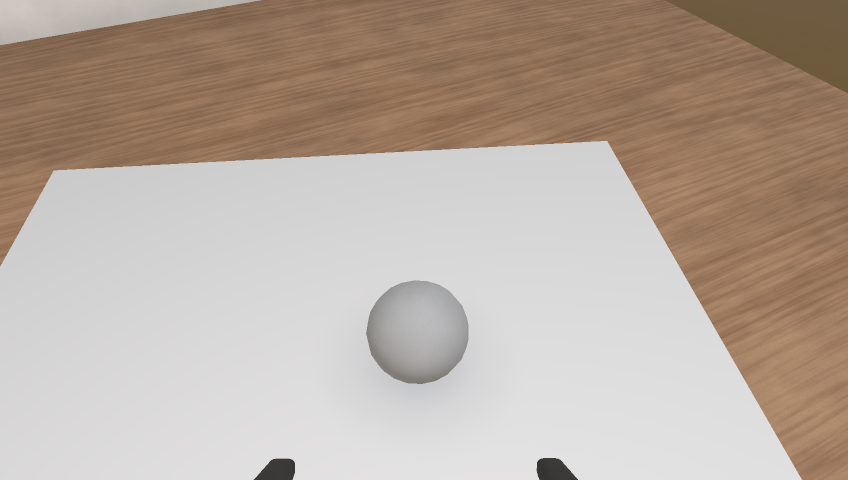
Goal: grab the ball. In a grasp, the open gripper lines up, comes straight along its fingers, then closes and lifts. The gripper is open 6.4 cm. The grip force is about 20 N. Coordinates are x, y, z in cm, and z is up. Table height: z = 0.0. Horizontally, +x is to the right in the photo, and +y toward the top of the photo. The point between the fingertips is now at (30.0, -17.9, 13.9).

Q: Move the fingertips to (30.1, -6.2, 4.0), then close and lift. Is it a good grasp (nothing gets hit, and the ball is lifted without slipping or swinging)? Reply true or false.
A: false

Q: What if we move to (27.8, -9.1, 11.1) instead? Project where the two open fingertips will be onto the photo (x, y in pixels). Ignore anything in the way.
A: (283, 290) and (443, 290)

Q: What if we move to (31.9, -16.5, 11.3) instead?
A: (375, 465) and (580, 464)

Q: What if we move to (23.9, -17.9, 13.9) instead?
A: (62, 465) and (306, 465)
